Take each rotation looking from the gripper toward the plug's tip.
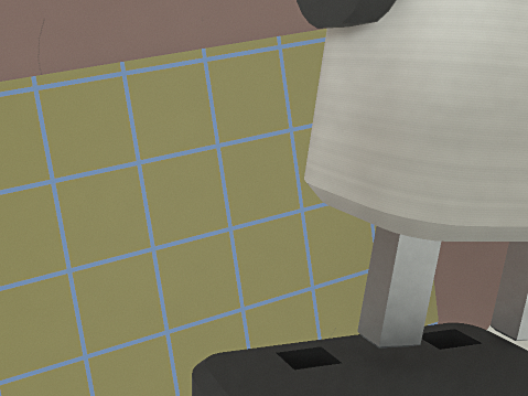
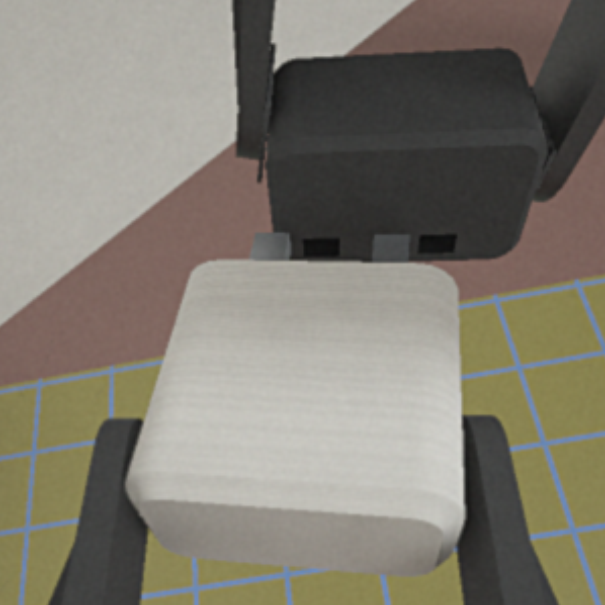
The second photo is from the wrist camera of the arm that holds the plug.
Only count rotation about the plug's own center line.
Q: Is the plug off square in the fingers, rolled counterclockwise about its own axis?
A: yes
